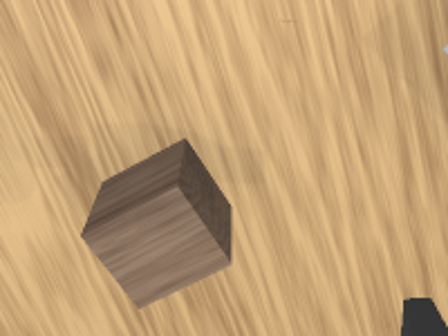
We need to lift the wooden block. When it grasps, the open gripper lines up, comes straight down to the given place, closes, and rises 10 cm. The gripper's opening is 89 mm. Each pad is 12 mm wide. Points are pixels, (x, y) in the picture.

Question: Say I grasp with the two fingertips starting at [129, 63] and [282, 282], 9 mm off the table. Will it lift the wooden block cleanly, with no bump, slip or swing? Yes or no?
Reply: Yes
